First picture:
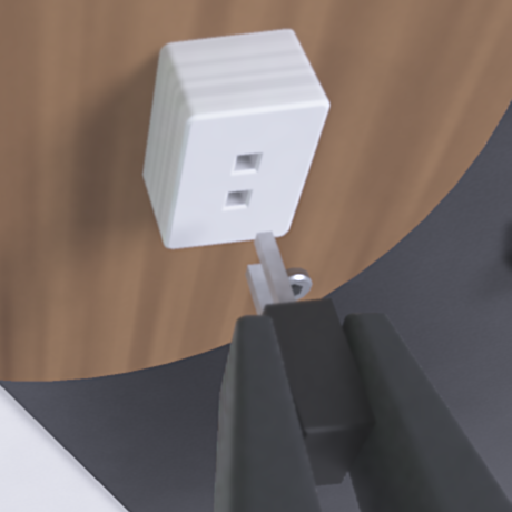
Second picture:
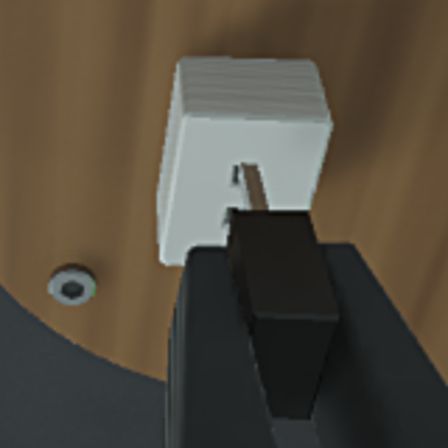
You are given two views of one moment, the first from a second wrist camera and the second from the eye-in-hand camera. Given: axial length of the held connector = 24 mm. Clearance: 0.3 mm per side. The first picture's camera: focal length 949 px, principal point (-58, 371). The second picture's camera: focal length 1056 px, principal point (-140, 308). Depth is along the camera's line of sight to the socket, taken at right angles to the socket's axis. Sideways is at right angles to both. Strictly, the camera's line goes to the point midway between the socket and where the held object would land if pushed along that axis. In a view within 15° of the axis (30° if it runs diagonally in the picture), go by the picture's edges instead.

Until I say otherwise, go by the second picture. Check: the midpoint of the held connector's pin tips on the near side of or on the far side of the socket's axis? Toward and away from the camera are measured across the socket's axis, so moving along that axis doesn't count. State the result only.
near side

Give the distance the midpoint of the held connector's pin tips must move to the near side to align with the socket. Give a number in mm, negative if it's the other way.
-4.7

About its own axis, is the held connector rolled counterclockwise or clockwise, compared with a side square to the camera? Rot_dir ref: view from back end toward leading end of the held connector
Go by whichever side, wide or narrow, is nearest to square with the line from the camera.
clockwise

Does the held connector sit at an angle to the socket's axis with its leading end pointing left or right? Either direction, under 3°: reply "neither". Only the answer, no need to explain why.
neither
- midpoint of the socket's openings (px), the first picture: (241, 182)
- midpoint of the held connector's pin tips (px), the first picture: (258, 253)
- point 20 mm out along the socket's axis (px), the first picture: (301, 336)
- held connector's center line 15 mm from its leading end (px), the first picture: (297, 373)
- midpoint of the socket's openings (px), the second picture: (240, 198)
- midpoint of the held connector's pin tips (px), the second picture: (243, 192)
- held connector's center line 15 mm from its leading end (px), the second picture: (266, 294)
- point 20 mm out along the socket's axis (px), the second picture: (260, 331)
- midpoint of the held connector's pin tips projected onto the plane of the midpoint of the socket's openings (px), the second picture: (238, 158)
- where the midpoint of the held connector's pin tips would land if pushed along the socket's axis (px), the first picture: (243, 213)
